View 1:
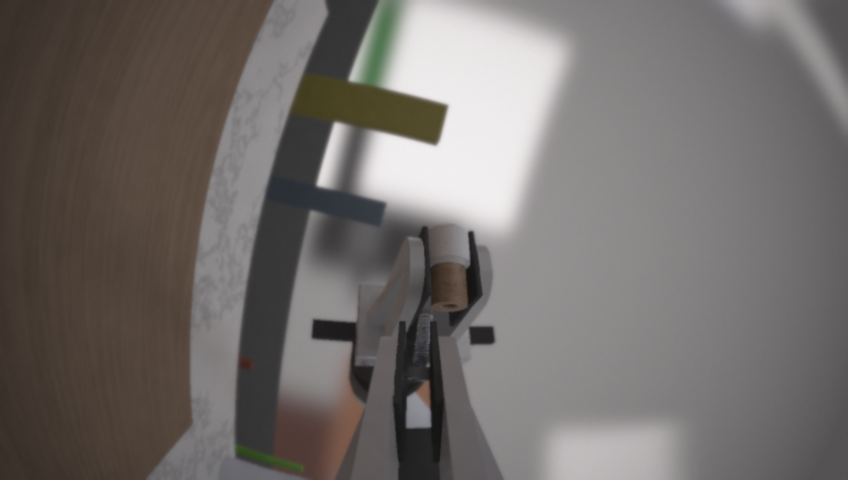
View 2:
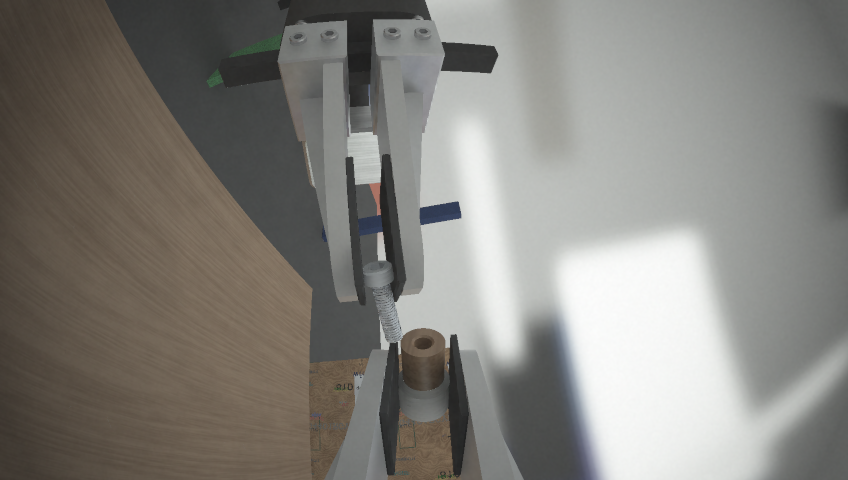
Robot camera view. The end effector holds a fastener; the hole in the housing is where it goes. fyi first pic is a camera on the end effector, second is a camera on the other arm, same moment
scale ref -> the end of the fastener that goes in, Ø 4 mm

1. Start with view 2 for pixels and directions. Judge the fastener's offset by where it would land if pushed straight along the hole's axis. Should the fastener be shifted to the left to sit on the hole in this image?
No
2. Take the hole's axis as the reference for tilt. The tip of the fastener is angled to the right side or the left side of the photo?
It is angled to the right side.
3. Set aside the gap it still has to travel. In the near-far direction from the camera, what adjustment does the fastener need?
Move it farther from the camera.
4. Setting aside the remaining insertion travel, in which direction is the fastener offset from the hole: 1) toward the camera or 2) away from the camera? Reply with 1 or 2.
1
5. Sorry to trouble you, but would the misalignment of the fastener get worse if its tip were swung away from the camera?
No
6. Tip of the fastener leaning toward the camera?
Yes
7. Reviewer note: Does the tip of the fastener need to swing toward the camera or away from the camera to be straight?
The tip needs to swing 2.0° away from the camera.
